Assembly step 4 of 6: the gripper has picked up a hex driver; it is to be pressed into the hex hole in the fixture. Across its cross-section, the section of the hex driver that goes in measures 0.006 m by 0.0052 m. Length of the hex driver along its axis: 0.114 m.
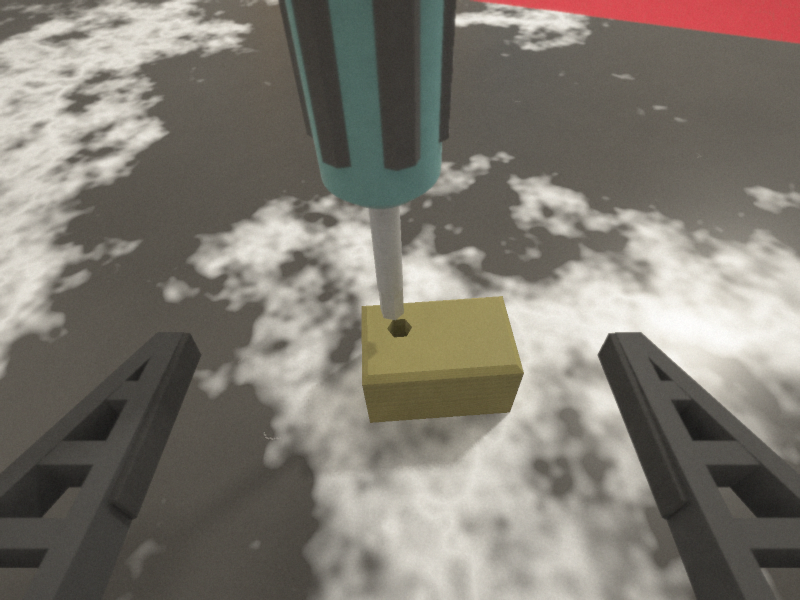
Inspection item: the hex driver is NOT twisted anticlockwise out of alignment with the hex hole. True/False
True
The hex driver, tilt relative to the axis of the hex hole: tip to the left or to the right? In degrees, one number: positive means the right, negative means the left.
0
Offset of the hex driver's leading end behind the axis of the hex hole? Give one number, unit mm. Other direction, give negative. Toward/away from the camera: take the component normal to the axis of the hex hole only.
-0.9
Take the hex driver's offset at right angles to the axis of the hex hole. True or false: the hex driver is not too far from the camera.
True
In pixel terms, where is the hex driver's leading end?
(392, 311)
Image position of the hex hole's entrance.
(399, 328)
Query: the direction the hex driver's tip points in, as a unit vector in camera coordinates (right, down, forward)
[0.04, 0.64, 0.77]
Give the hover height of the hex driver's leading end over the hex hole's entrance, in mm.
8.3 mm
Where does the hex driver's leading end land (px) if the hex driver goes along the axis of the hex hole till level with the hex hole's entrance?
(393, 331)
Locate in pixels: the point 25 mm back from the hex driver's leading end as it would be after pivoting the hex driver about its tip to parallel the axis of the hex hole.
(386, 237)
